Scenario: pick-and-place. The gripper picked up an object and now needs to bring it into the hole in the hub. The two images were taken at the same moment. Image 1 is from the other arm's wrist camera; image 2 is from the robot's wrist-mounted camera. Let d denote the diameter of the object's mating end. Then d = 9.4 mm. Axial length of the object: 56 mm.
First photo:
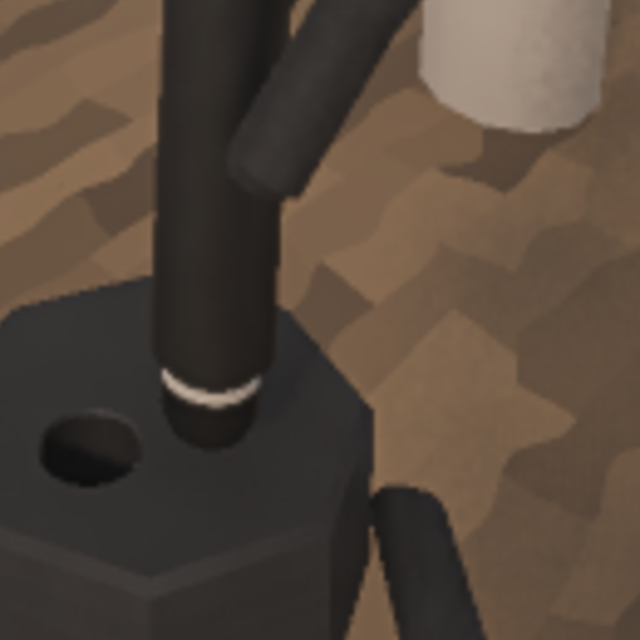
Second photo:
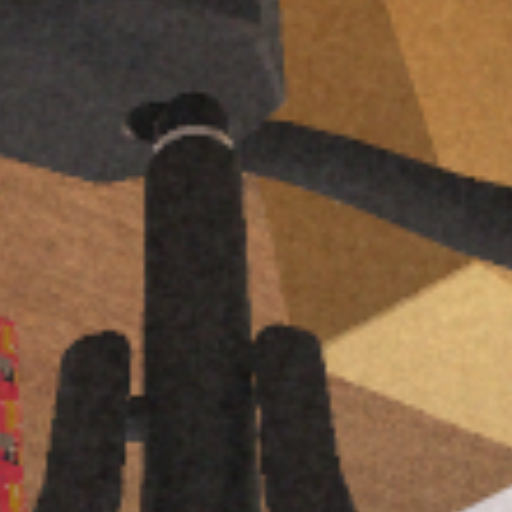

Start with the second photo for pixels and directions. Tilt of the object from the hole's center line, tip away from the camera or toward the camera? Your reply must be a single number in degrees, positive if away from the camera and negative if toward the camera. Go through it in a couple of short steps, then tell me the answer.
If it were straight, the object would be seen about 60° from end-on
It's seen about 58° from end-on
Its rear end leans 60 - 58 = 2° toward the camera, so its tip points away from the camera
Answer: 2
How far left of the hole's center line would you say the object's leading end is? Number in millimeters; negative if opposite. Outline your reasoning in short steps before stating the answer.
Tip at (192, 110), hole at (160, 124)
Gap along the axis ≈ 4.6 mm
Pushed straight in, it lands at (192, 77)
Its miss has a component of 31.7 px right
Scale that way ≈ 7.37 px/mm
Offset = 31.7 / 7.37 = 4.3 mm
Answer: -4.3
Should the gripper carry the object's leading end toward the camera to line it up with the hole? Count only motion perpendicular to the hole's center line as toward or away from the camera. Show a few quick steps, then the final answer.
The second photo: tip at (192, 110), hole at (160, 124)
The first photo: tip at (208, 420), hole at (90, 446)
Let g be the gap along the axis, d the offset away from the second photo's camera, and s the offset to the right in the second photo
s ≈ 4.3 mm
In the second photo it looks -1.5 mm out along the axis: 0.87 g + 0.49 d - 0.01 s = -1.5
In the first photo it looks 11.4 mm across the axis (right is positive): -1.0 d + 0.1 s = 11.4
Solving: g = 4.5 mm, d = -11.0 mm
Answer: No
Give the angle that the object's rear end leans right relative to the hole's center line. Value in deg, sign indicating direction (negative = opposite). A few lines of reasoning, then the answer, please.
Tip at (192, 110)
30 mm back along its center line: (198, 372)
If it were straight, that would be at (192, 377)
The difference has a component of 5.1 px right
At about 9.15 px/mm, that's 5.1 / 9.15 = 0.6 mm
Its rear end leans asin(0.6 / 30) = 1° that way, so its tip points left
Answer: 1
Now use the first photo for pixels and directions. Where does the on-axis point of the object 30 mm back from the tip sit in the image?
(221, 116)
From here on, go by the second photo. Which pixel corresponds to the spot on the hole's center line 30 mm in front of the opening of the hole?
(154, 375)
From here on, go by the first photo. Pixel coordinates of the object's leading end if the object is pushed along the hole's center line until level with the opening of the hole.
(208, 466)
